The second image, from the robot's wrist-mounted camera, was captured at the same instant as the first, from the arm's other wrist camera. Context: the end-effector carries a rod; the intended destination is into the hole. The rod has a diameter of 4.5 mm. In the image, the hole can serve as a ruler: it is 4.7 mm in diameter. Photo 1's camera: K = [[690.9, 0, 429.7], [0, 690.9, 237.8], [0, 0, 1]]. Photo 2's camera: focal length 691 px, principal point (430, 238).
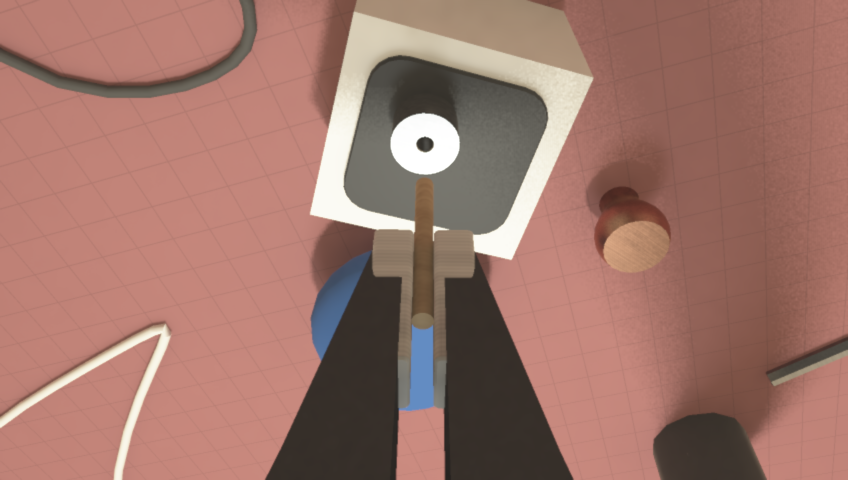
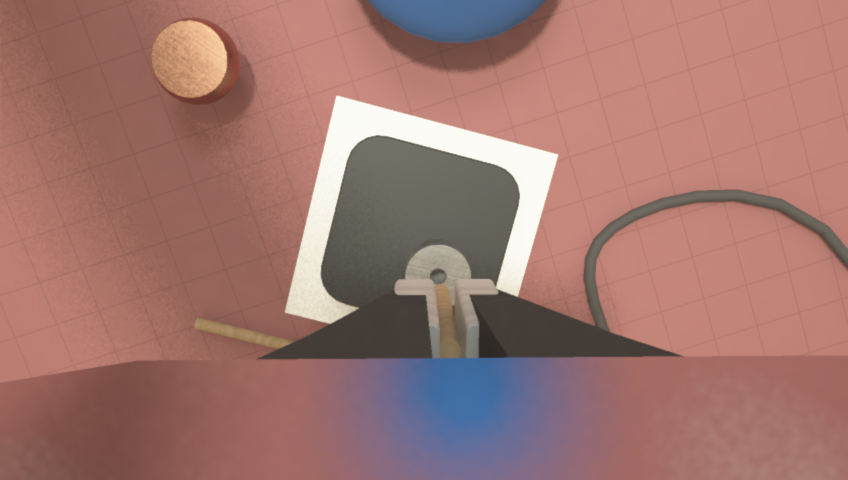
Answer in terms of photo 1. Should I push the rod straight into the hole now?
Yes. It's lined up and straight, so push it straight in.
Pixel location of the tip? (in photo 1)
(424, 184)
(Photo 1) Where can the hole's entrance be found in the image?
(425, 144)
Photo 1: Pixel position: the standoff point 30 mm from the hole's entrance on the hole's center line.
(424, 205)
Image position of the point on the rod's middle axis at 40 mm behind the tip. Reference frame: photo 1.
(423, 288)
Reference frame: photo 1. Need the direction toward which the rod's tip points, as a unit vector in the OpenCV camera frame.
[0.00, -0.60, 0.80]
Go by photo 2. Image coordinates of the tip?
(440, 292)
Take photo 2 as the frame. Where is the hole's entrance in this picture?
(438, 277)
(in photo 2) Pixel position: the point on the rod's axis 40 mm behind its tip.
(447, 335)
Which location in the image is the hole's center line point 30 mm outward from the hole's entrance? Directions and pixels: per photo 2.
(441, 300)
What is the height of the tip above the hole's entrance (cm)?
2.06 cm
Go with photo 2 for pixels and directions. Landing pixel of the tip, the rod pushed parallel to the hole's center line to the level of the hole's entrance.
(438, 277)
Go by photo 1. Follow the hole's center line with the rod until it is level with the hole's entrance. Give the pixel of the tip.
(425, 144)
